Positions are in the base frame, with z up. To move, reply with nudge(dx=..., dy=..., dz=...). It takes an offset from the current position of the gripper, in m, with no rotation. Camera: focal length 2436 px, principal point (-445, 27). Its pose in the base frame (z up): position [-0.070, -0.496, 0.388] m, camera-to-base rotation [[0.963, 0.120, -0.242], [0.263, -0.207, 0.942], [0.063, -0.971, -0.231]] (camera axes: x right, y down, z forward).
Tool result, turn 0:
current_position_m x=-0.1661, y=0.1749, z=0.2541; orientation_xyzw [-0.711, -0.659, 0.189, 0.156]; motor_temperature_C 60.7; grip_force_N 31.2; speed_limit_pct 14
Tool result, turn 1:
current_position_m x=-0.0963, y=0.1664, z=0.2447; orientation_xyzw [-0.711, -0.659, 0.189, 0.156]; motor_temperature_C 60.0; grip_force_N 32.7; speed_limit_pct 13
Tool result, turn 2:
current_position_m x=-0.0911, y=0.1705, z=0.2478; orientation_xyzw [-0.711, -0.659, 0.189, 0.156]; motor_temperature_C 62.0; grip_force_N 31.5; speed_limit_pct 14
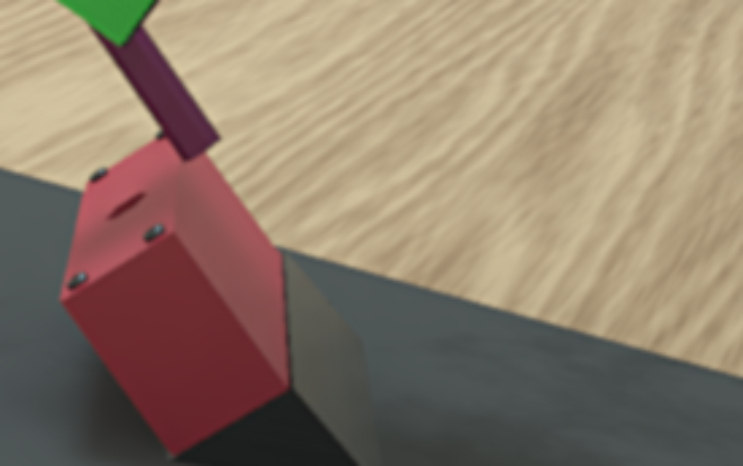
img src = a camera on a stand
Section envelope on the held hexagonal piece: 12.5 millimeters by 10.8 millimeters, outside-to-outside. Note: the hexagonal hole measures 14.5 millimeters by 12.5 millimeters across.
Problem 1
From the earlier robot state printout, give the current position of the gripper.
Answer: x=-0.0911, y=0.1705, z=0.2478
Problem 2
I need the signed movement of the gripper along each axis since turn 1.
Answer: x=0.0052, y=0.0041, z=0.0031
